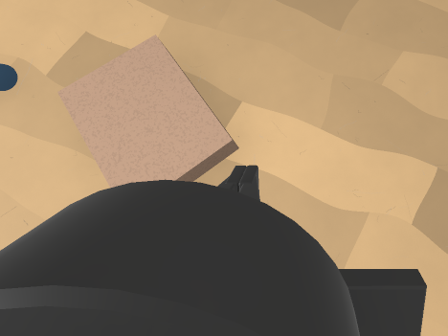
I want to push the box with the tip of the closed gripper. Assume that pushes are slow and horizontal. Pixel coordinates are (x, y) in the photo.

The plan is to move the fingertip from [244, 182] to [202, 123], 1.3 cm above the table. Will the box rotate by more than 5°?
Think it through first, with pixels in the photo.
In the photo, it goes mostly up.
The center of mass is at [150, 120].
The push's line passes right of the center of mass.
Pushing up, right of the center of mass, turns it counterclockwise.
Answer: Yes
